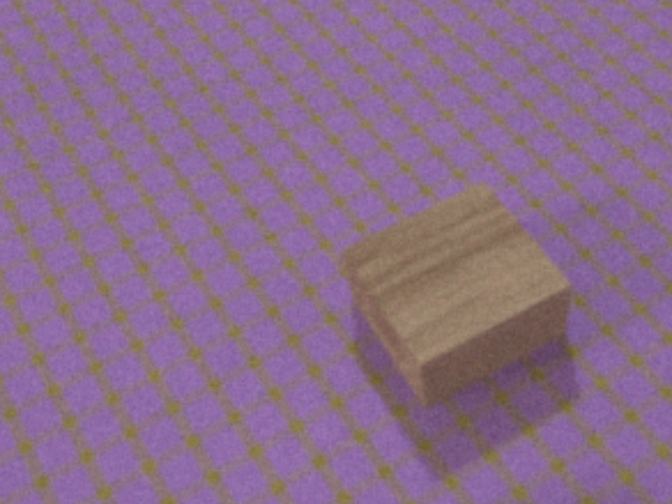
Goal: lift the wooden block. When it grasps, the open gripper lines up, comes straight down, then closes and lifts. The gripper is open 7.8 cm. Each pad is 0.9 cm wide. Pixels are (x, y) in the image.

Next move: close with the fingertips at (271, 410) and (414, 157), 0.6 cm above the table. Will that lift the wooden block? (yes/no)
no
